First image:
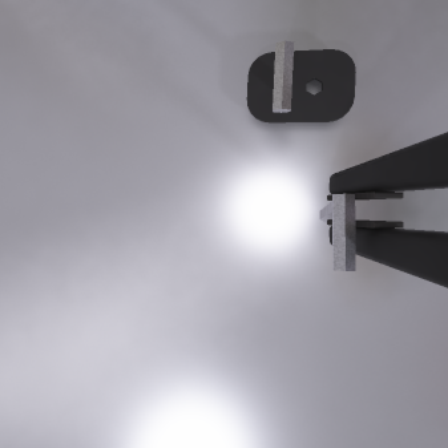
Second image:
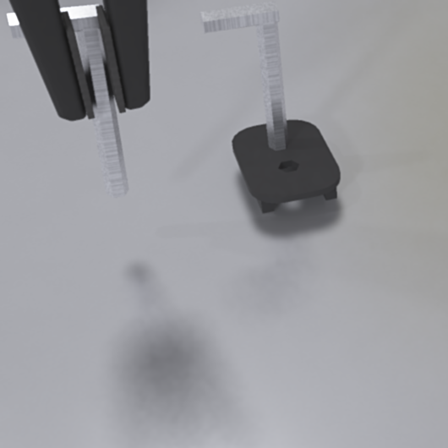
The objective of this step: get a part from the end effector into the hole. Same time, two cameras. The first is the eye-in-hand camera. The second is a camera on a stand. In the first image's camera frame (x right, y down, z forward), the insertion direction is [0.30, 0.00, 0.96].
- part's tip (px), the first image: (327, 215)
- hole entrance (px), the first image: (314, 86)
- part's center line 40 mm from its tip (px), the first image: (342, 206)
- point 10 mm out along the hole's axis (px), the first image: (317, 78)
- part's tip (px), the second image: (117, 192)
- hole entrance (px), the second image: (288, 166)
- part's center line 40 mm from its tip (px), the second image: (89, 28)
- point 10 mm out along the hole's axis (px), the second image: (285, 132)
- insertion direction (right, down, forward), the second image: [-0.01, 0.73, 0.68]
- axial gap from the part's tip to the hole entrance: 6 mm
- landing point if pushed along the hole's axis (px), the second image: (122, 211)
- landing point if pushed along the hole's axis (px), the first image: (325, 215)

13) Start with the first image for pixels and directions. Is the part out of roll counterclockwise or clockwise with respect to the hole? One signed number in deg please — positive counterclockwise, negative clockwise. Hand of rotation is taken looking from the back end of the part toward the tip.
2.6

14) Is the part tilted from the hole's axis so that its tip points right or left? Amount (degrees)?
right, 1.1 degrees

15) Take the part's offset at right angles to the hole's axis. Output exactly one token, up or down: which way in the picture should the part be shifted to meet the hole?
up

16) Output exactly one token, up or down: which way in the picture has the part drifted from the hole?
down

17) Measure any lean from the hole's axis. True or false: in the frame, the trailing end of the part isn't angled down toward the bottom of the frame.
True

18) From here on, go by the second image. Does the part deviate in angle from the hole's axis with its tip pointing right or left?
left

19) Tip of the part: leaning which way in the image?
Left
